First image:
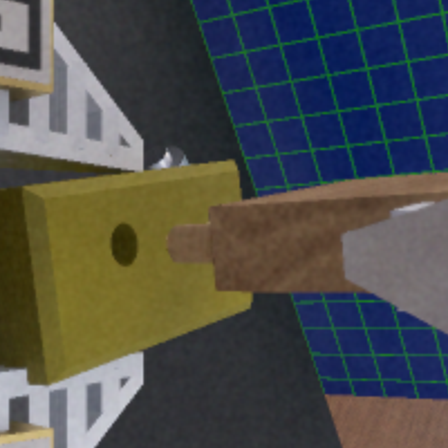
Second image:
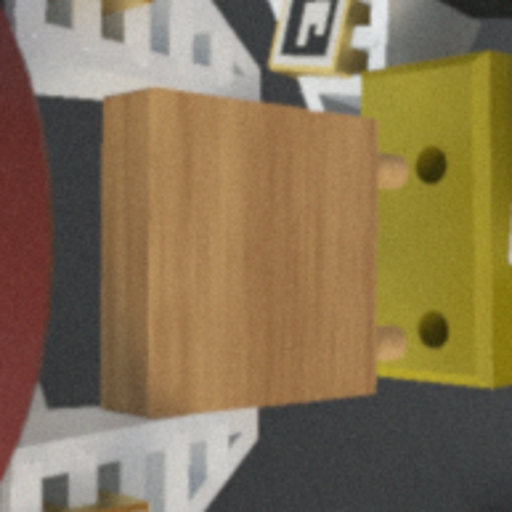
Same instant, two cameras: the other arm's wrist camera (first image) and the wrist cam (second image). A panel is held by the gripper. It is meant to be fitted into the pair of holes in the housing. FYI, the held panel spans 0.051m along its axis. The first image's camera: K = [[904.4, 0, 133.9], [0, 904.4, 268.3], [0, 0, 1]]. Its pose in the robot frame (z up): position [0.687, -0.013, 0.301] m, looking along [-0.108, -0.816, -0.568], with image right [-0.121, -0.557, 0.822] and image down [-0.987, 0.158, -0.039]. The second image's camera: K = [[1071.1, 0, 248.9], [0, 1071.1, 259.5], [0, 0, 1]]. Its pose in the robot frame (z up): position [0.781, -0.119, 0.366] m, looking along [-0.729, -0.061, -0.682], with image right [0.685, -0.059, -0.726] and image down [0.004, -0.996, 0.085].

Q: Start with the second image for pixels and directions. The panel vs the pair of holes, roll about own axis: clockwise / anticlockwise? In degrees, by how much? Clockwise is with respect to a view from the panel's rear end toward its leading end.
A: 0 degrees
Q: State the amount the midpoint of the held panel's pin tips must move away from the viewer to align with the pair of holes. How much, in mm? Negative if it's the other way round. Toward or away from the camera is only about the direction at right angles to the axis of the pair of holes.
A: -0.5
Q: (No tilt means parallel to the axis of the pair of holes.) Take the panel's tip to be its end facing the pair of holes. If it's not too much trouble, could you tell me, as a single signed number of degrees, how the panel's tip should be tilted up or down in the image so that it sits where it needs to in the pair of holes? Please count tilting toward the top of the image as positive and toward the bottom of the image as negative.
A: +2°
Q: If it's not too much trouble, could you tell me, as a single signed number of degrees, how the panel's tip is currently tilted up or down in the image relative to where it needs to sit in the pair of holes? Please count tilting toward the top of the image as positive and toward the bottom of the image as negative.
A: -2°
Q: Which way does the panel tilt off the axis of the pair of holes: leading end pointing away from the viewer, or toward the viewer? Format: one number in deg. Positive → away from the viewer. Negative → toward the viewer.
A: -1
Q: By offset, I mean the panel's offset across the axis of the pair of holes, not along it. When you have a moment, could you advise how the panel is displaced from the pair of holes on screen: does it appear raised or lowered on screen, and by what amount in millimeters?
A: Lowered, 1.3 mm
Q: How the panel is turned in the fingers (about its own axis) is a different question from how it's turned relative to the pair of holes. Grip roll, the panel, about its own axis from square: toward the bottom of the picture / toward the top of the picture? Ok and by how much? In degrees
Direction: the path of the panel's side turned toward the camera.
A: 0 degrees
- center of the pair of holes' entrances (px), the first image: (177, 232)
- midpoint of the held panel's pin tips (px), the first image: (228, 231)
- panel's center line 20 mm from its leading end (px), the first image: (353, 226)
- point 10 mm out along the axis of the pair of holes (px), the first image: (233, 229)
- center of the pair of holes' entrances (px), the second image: (432, 247)
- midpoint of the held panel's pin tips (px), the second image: (396, 257)
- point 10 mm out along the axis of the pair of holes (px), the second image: (391, 249)
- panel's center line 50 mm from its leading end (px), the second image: (132, 252)
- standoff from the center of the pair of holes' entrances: 8.3 mm
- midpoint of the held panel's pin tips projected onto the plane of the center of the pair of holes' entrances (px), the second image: (429, 255)
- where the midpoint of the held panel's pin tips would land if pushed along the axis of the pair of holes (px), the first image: (182, 234)
